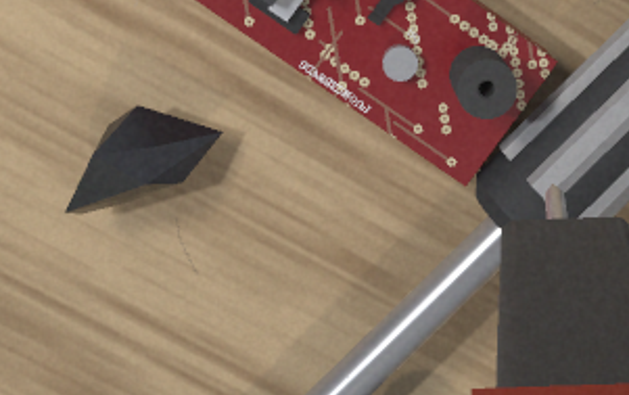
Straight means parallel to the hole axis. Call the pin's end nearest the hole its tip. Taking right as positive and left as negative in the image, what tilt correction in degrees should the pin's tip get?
-7°

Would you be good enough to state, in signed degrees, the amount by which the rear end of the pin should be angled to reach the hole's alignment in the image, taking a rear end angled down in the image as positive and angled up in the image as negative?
-7°

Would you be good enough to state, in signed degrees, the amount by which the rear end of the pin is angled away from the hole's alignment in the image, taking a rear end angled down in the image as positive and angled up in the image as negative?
+7°

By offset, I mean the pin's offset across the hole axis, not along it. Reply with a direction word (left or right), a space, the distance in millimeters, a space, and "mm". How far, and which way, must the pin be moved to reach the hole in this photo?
left 1 mm
